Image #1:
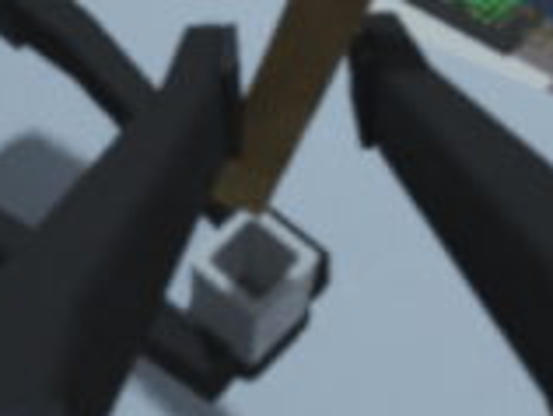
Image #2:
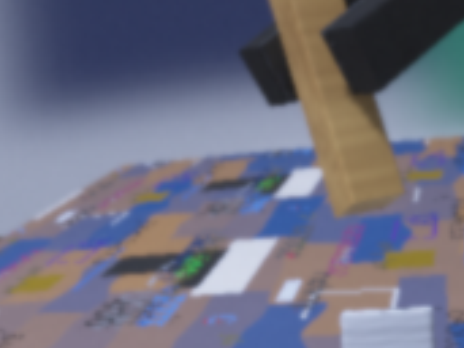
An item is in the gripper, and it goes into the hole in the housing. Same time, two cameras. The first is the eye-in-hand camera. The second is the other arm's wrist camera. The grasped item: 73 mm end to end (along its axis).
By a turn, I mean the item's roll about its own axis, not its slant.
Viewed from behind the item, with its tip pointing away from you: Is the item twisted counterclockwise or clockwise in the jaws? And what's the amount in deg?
20 degrees clockwise
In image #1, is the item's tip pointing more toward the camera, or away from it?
away
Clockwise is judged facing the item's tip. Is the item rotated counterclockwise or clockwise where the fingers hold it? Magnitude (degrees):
20 degrees counterclockwise
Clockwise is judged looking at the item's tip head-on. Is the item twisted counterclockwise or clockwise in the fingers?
counterclockwise
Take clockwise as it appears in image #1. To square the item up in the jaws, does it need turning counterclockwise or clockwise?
counterclockwise
